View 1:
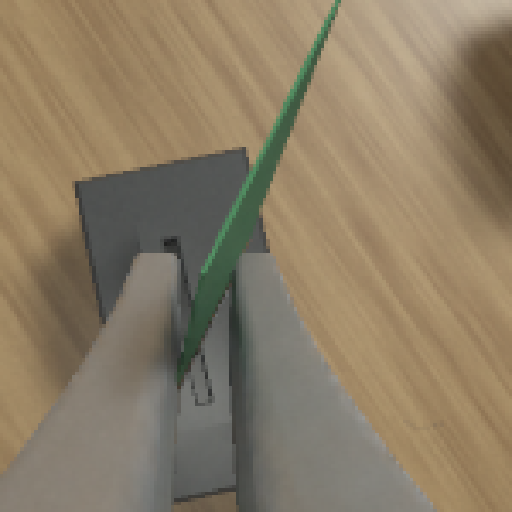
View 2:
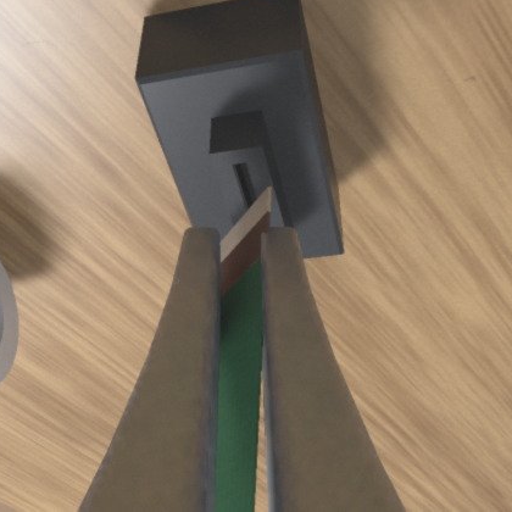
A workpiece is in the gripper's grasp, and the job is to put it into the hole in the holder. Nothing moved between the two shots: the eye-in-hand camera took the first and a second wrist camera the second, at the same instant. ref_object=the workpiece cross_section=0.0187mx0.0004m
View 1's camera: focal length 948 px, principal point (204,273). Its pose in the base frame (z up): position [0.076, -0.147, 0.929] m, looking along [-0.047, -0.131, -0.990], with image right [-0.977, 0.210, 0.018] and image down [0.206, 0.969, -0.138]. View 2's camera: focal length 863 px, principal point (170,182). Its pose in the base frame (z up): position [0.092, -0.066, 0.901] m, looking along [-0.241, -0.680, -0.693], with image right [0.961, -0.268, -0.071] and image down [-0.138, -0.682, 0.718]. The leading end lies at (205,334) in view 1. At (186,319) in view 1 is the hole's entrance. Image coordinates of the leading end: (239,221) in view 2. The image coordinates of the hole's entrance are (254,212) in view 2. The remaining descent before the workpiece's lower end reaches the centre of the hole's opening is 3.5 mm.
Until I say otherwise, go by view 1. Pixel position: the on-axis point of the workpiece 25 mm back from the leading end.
(223,280)

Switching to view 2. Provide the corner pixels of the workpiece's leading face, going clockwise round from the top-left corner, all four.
(267,187), (270,188), (215,252), (212,251)

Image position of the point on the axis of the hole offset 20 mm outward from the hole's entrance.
(254,329)

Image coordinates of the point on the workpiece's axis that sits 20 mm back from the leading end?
(229,352)

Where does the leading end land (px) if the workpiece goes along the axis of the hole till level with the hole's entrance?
(240,203)

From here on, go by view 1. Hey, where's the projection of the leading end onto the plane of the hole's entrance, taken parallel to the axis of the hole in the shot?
(204,336)

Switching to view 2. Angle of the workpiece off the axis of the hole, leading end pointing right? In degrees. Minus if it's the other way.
3

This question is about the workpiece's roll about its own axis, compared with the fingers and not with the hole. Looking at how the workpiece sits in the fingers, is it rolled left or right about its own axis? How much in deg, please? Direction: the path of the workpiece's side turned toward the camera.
25° right

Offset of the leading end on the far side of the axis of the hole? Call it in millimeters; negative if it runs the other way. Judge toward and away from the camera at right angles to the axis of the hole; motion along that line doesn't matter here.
-1.9

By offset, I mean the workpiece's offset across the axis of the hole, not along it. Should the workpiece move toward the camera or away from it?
away

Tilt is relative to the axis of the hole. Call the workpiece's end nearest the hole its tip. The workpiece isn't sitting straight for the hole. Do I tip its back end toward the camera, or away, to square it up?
Toward

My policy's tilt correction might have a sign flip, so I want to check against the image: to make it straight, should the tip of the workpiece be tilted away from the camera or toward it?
The tip should be tilted away from the camera.

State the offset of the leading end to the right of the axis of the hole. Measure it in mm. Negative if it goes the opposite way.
-2.1

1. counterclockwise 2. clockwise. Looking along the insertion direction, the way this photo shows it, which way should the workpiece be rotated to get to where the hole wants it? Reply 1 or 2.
1

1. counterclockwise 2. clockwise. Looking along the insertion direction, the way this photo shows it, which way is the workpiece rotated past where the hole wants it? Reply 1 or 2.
2
